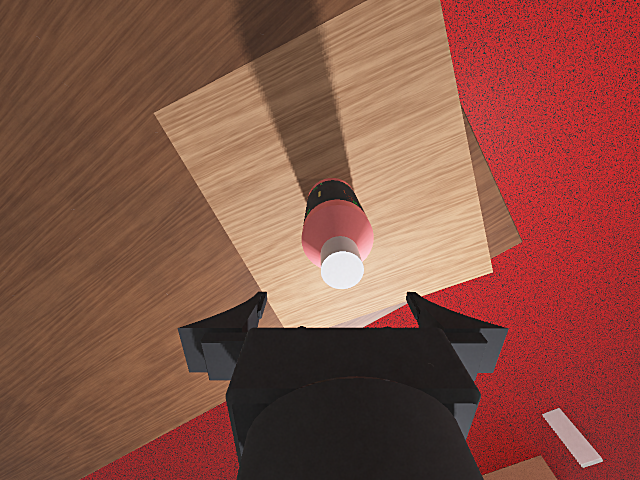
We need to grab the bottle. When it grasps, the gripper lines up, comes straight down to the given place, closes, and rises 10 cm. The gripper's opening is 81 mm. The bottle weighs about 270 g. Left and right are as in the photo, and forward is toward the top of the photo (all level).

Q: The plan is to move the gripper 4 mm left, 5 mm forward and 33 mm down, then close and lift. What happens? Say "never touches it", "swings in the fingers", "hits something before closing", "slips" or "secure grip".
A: secure grip
